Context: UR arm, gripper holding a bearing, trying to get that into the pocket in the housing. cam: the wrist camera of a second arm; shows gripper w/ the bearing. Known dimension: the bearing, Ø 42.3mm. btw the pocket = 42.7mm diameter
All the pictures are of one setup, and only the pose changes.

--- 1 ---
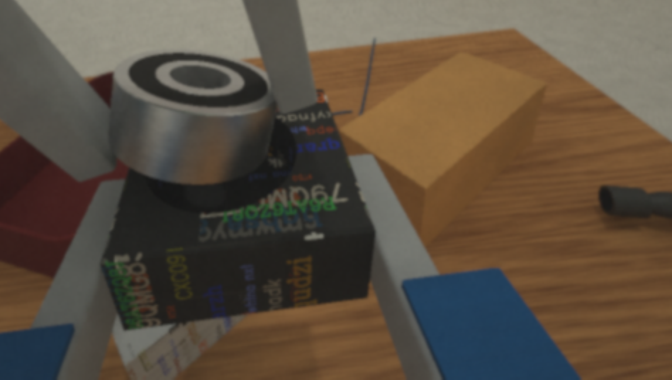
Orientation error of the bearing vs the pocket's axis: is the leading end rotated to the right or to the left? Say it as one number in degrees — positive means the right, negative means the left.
-15.2
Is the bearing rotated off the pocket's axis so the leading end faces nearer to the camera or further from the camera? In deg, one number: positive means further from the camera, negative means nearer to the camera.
-8.5
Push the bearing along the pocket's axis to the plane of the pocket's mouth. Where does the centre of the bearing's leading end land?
(194, 153)

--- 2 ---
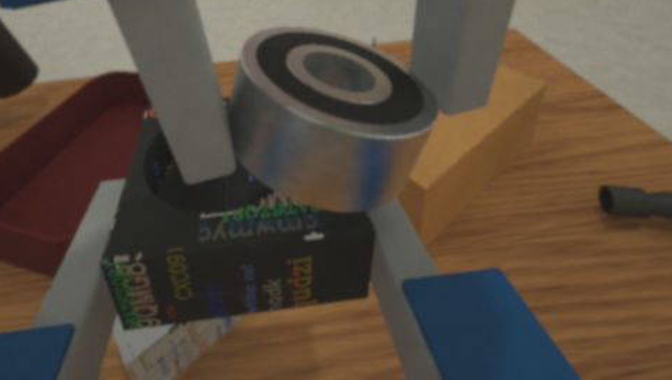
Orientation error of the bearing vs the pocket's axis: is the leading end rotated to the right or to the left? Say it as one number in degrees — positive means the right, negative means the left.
-15.5
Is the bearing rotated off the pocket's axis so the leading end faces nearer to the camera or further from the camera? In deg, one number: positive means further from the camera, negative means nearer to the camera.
-1.3
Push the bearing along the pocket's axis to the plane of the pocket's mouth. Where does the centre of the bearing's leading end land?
(315, 191)

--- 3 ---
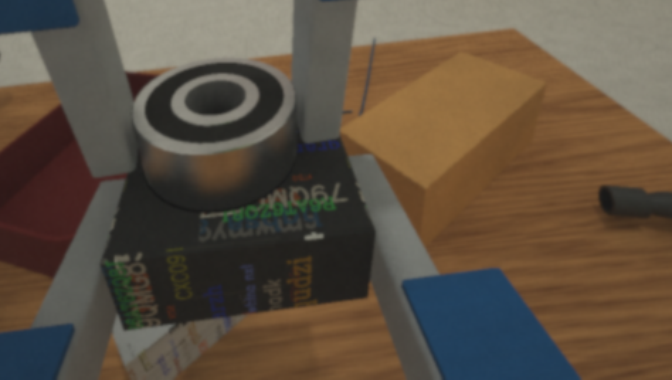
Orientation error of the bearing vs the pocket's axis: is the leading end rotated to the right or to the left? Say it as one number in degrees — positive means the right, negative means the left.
0.0
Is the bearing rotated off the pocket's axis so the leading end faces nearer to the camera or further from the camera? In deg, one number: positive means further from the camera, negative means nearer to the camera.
-0.1
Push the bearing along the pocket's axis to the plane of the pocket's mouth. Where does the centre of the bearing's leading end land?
(222, 150)

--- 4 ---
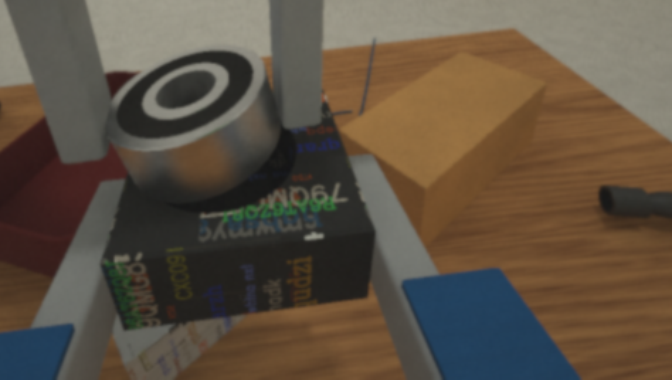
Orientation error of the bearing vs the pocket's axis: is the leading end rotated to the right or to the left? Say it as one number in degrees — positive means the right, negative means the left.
11.6
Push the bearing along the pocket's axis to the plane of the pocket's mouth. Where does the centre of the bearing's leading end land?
(208, 150)

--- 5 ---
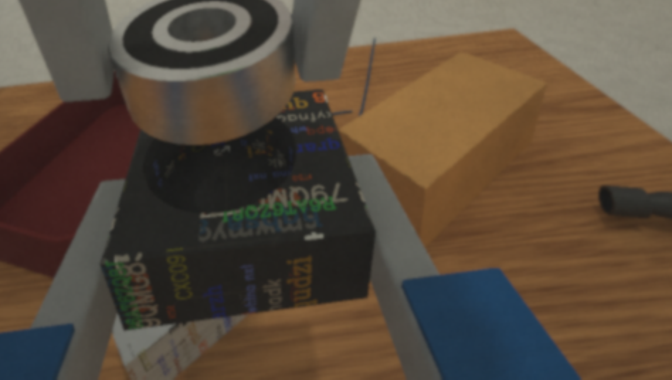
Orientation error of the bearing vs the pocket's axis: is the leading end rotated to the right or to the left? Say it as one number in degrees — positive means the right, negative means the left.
3.0
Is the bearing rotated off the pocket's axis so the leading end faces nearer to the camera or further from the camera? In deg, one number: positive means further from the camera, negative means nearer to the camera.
4.7
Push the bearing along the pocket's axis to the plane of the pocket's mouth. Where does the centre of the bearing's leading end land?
(221, 150)

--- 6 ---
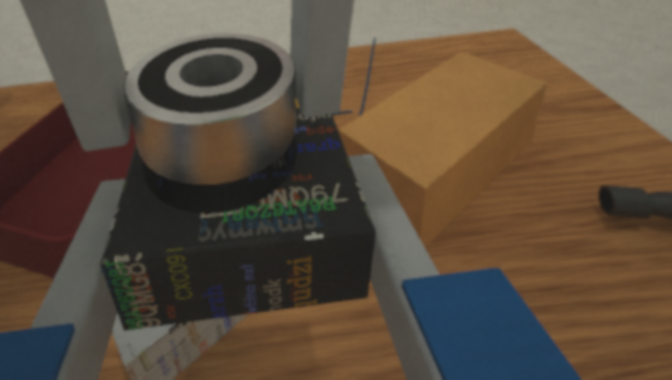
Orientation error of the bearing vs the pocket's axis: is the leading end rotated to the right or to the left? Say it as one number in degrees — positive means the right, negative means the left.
0.0
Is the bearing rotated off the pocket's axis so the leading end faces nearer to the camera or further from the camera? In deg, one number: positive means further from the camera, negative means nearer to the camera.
0.0
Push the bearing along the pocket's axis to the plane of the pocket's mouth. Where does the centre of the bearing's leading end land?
(221, 150)
